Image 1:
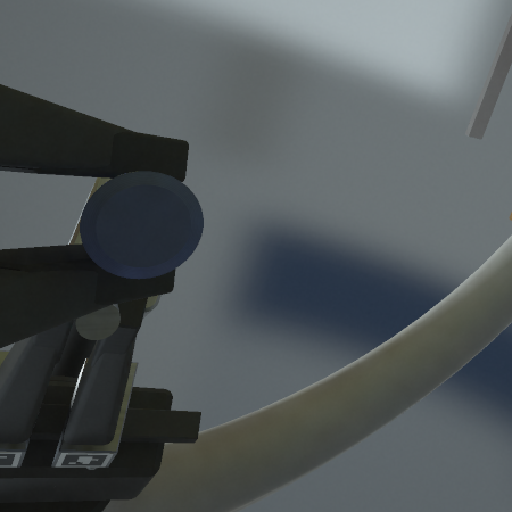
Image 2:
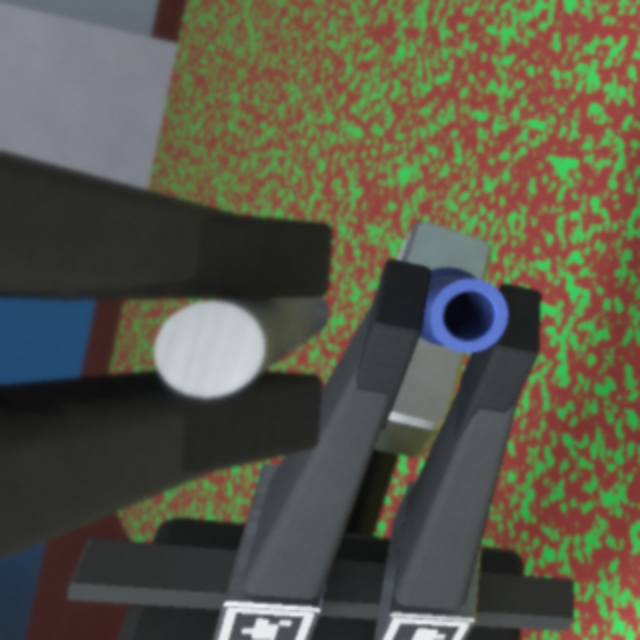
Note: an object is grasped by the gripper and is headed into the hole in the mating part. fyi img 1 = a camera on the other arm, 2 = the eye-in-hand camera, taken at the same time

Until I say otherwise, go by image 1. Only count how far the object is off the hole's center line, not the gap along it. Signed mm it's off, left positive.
6.3 mm
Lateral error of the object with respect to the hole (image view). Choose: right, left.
Left
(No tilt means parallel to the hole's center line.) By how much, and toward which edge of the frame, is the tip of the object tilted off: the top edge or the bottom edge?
5° toward the top edge
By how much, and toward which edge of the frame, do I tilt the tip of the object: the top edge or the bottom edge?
5° toward the bottom edge
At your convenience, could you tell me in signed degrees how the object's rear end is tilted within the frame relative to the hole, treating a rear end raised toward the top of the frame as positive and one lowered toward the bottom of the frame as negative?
-5°
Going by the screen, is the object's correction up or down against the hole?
The correction is up on the screen.
